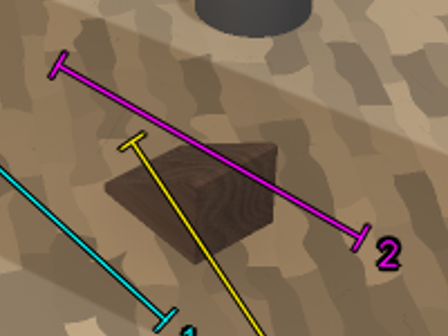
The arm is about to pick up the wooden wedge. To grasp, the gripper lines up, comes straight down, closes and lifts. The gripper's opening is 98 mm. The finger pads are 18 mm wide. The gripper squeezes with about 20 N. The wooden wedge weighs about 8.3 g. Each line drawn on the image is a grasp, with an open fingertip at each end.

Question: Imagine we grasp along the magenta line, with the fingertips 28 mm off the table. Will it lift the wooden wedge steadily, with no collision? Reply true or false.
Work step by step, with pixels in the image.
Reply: Open fingertips: (58, 65) and (360, 238)
Way in: clear.
Between the pads: nothing. They close 3 mm short of it.
Answer: false
